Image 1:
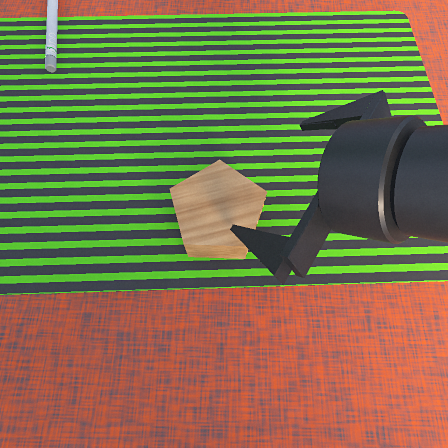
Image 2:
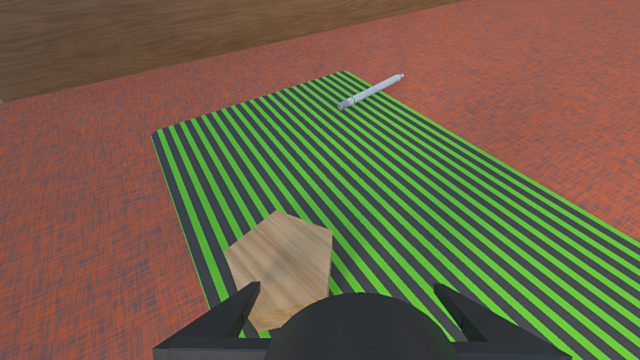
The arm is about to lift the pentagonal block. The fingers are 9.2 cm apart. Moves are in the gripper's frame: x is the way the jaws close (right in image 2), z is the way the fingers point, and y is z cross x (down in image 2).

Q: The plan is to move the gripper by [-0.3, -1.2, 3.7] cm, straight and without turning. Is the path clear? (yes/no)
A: no

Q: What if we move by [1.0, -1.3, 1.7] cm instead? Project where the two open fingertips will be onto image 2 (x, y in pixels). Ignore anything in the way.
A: [284, 250] and [441, 251]

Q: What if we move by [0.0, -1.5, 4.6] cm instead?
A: [276, 232] and [408, 232]

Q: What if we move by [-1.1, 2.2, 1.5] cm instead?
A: [250, 306] and [403, 309]

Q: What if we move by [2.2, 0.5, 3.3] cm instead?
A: [306, 267] and [447, 268]
